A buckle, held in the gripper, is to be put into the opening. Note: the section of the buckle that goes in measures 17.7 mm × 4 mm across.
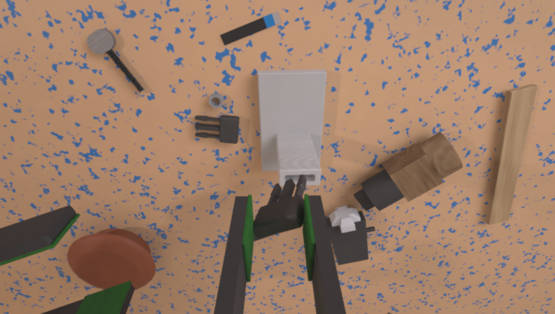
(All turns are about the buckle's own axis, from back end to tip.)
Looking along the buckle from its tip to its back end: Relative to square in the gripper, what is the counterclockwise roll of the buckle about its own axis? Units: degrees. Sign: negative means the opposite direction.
-29.5
